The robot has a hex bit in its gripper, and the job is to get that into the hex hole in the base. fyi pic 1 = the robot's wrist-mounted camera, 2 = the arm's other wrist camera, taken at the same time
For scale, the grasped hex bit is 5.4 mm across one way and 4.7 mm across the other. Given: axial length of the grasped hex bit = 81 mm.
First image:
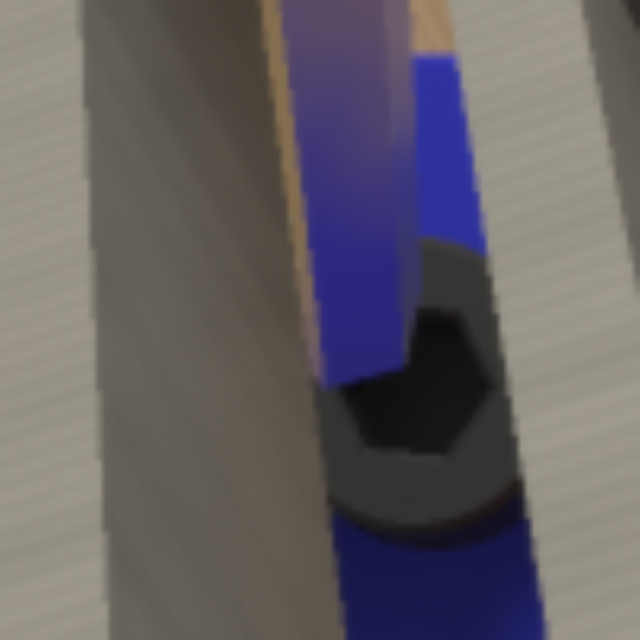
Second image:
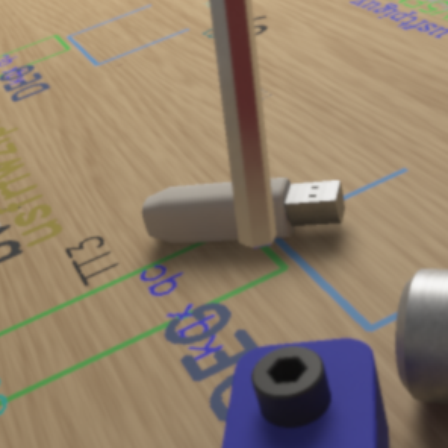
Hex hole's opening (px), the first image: [410, 382]
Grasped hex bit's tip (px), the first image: [344, 313]
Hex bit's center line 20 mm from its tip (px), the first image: [326, 141]
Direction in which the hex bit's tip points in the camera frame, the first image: [0.14, 0.40, 0.90]
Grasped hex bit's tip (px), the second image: [257, 240]
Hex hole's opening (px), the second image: [286, 369]
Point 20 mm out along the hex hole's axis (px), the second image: [258, 265]
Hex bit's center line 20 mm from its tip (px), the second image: [242, 103]
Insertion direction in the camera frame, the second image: [0.24, 0.84, 0.49]
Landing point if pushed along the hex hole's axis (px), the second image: [293, 371]
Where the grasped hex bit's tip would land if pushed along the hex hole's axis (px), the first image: [435, 398]

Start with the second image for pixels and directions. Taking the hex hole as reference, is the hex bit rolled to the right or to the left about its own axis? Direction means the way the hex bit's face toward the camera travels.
Right

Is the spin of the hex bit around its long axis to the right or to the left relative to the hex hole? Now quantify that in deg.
22.7° right

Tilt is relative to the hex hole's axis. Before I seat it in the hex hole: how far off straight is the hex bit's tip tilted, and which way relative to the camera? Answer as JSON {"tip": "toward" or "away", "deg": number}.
{"tip": "toward", "deg": 5.8}

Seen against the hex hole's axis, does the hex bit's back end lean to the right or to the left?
Right

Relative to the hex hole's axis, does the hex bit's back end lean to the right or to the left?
Right

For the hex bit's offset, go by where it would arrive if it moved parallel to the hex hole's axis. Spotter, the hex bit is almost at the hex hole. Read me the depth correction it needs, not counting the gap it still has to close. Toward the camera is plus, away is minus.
-0.7 mm

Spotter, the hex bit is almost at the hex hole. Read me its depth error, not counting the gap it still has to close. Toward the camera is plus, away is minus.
+0.7 mm
